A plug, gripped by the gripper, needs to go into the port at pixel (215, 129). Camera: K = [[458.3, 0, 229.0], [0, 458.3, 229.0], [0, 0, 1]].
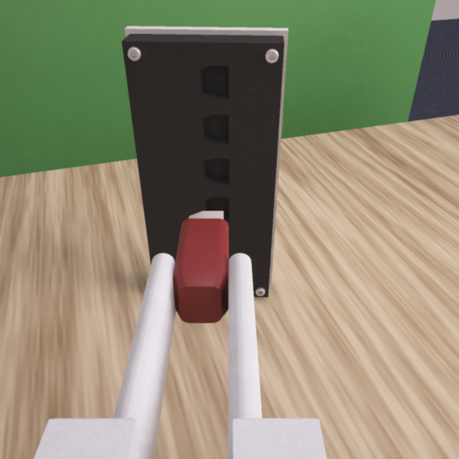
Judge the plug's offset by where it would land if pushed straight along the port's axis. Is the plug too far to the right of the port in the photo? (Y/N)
Y
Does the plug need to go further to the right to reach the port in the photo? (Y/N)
N
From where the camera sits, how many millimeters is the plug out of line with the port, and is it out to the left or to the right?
5.1 mm, to the right
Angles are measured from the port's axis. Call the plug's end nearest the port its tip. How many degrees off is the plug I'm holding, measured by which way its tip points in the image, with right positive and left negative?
-3°
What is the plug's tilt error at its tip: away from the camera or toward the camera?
The tip is off by 4° away from the camera.
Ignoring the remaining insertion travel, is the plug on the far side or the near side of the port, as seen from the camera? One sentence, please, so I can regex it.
It is on the far side.
